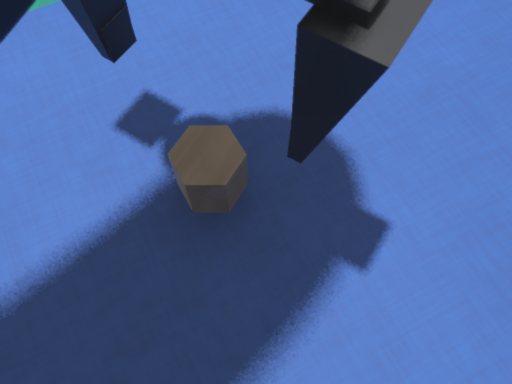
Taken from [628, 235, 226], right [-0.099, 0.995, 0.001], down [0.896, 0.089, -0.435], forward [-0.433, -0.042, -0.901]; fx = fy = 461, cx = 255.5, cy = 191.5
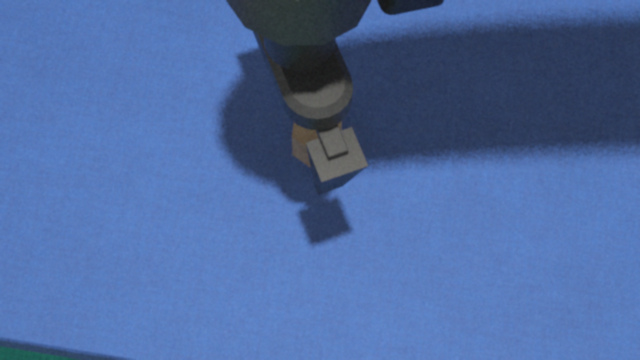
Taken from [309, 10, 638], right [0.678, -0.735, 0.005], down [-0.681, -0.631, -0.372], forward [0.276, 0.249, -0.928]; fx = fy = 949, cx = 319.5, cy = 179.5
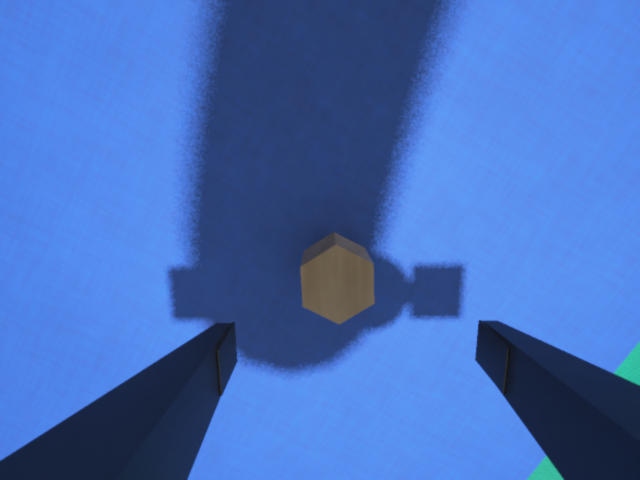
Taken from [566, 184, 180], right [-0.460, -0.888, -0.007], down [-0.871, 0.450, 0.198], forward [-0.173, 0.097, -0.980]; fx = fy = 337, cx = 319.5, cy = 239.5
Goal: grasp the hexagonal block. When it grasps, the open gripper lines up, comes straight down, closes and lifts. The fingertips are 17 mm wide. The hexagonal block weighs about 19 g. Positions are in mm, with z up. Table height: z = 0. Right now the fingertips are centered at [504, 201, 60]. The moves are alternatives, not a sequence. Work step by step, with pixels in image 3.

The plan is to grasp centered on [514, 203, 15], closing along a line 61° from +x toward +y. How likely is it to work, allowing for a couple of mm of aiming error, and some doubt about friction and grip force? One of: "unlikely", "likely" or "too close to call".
Open fingertips: [245, 278] and [425, 284]
Their height above the table: 15 mm
Way in: clear.
The fingers overlap it by 18 mm from their tips.
Width at the pads: 33 mm
Once gripped, the pads press on it head-on.
Weight: about 19 g
Center of mass: [336, 274], 4 mm horizontally from the middle of where it's gripped
The pads can hold that.
Answer: likely

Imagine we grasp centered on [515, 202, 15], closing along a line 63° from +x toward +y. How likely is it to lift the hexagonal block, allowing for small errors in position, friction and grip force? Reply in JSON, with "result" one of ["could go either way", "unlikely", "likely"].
Open fingertips: [245, 280] and [426, 278]
Their height above the table: 15 mm
Way in: clear.
The fingers overlap it by 18 mm from their tips.
Width at the pads: 32 mm
Once gripped, the pads press on it head-on.
Weight: about 19 g
Center of mass: [336, 274], 3 mm horizontally from the middle of where it's gripped
The pads can hold that.
Answer: {"result": "likely"}

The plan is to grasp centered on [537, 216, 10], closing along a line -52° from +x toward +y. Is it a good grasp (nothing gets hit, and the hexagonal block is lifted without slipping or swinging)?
Open fingertips: [259, 327] and [330, 169]
Their height above the table: 10 mm
Way in: clear.
The fingers overlap it by 22 mm from their tips.
They meet a corner or a slope.
That's too steep for friction to hold.
Answer: No
